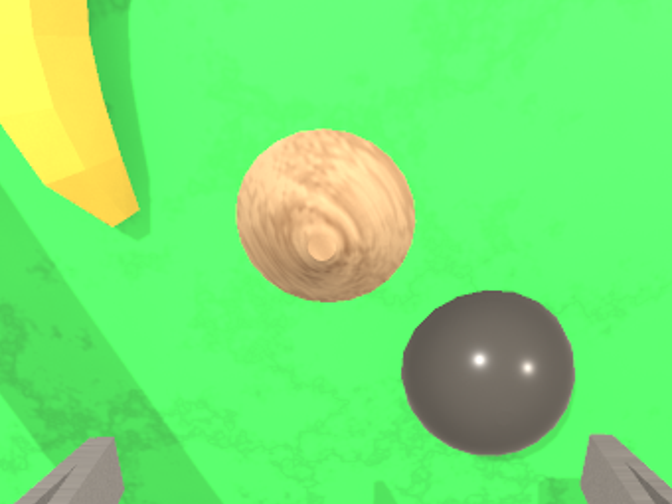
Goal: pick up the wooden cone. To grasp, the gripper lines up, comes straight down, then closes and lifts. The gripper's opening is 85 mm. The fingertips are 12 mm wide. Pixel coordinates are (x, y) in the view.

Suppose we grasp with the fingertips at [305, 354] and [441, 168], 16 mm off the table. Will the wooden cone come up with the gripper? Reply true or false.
false
